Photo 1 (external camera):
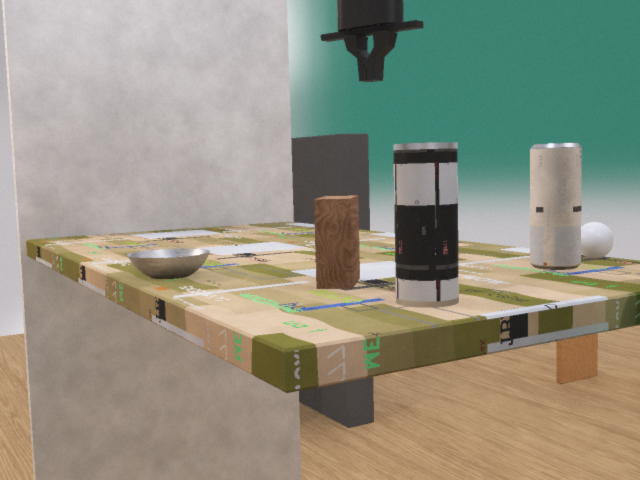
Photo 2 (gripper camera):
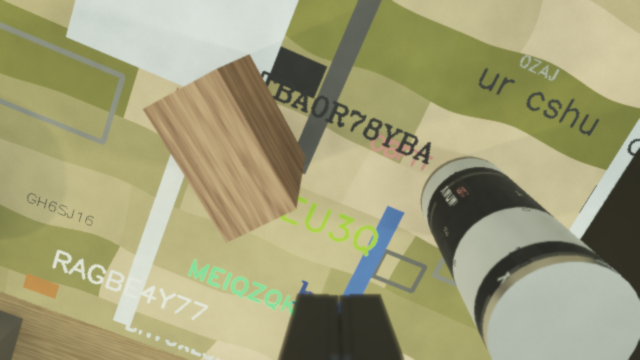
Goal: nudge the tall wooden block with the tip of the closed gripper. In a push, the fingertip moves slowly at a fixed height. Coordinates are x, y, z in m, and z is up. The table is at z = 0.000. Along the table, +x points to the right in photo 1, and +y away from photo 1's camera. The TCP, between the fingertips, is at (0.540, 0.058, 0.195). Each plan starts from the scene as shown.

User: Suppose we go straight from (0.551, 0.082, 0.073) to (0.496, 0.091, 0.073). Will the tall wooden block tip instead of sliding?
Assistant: Yes

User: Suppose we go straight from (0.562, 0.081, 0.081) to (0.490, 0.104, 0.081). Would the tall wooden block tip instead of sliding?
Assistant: Yes

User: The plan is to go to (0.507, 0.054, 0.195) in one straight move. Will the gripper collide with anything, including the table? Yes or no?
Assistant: No

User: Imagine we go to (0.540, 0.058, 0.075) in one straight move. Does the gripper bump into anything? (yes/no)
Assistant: no
